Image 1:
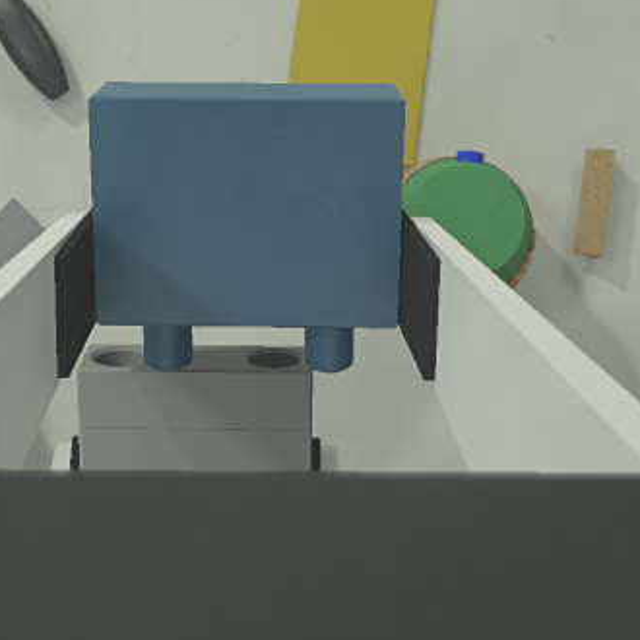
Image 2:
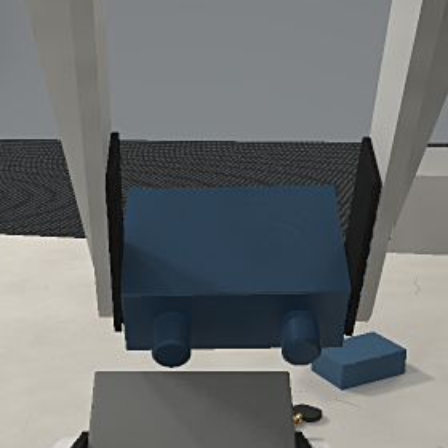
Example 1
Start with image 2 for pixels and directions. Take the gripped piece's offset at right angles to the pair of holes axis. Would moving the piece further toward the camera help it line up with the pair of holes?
No
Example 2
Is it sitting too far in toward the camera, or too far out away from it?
Too far in toward the camera
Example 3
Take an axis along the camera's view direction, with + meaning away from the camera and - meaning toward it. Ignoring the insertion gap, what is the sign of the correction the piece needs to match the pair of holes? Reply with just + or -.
+
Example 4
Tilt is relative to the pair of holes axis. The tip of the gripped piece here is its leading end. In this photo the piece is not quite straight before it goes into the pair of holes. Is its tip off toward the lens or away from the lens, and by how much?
Away from the lens, 3°
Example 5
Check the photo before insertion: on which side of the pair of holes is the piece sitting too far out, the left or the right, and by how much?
The right, 9 mm
